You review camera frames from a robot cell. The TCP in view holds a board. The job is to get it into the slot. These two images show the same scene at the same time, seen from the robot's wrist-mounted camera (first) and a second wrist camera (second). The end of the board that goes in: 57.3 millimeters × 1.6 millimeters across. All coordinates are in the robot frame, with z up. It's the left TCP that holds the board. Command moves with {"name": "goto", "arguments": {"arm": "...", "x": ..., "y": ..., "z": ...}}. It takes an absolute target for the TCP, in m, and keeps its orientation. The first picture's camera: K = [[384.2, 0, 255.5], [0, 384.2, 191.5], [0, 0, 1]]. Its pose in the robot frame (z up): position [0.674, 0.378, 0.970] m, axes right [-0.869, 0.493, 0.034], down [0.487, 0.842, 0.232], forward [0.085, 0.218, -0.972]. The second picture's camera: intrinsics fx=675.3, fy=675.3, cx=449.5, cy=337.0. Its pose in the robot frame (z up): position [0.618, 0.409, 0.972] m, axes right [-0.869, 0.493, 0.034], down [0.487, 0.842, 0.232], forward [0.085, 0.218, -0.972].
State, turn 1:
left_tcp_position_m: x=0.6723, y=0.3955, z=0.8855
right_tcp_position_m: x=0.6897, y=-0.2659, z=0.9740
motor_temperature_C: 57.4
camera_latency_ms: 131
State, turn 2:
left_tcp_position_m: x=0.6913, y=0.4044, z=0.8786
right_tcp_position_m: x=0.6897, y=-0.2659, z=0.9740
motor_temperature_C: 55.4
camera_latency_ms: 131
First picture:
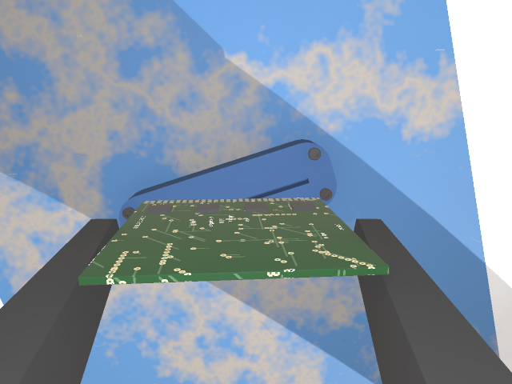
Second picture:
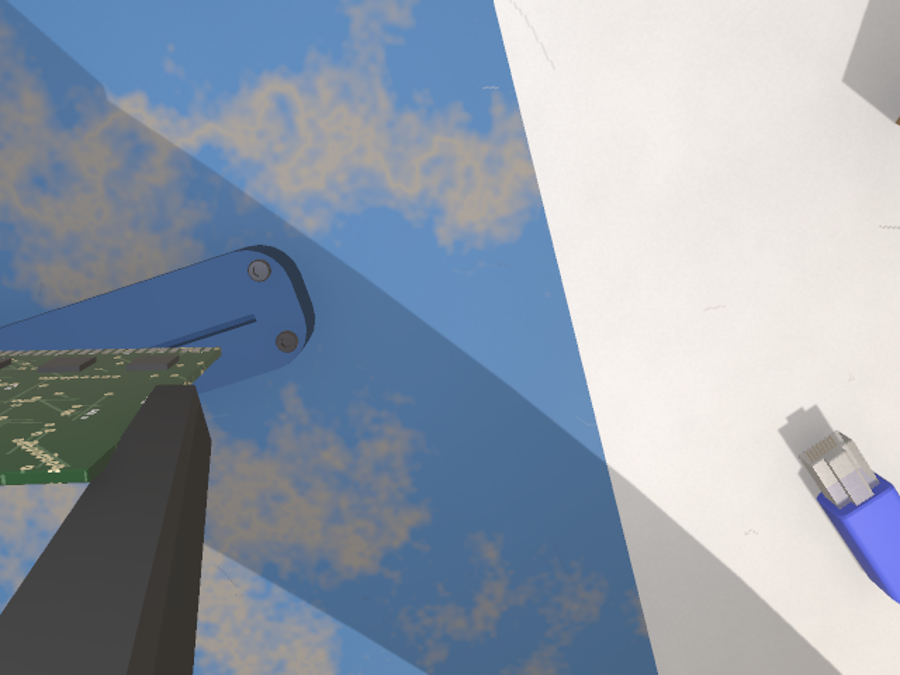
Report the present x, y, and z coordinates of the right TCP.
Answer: x=0.6897, y=-0.2659, z=0.9740
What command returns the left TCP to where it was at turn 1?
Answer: {"name": "goto", "arguments": {"arm": "left", "x": 0.6723, "y": 0.3955, "z": 0.8855}}
